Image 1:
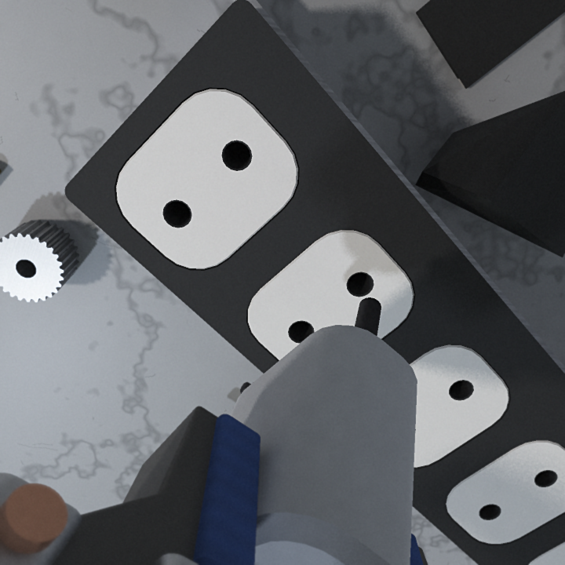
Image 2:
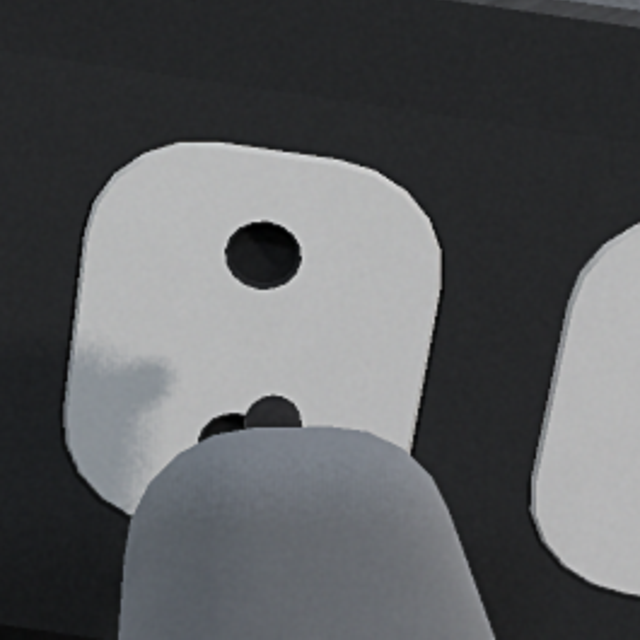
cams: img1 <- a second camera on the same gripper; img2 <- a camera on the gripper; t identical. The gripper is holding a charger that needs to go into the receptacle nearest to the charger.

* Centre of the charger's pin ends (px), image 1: (338, 331)
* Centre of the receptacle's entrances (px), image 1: (330, 308)
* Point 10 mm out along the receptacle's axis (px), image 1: (334, 328)
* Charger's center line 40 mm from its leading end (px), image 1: (296, 493)
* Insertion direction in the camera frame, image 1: [0.00, -0.41, 0.91]
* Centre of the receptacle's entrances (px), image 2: (248, 352)
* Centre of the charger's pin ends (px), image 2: (271, 547)
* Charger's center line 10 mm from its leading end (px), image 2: (279, 616)
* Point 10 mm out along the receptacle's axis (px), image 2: (240, 426)
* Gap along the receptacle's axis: 19.4 mm
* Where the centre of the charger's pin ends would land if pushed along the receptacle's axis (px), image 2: (283, 387)
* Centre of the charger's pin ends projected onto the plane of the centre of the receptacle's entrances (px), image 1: (329, 291)
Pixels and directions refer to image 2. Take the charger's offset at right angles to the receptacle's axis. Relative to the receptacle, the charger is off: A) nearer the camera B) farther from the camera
B
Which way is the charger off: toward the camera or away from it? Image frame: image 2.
Away from the camera, 3.1 mm.
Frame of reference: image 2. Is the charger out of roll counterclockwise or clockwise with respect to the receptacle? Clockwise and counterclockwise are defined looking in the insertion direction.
Counterclockwise
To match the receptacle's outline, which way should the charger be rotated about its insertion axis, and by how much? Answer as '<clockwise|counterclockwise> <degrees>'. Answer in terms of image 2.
clockwise 7.3
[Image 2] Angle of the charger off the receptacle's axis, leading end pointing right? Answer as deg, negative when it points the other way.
-5.0
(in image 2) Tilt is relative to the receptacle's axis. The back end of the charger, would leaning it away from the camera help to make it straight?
Yes
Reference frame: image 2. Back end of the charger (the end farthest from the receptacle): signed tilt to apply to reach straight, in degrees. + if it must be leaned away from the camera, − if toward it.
15.3°
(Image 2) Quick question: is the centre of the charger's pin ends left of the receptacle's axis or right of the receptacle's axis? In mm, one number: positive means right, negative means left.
3.3
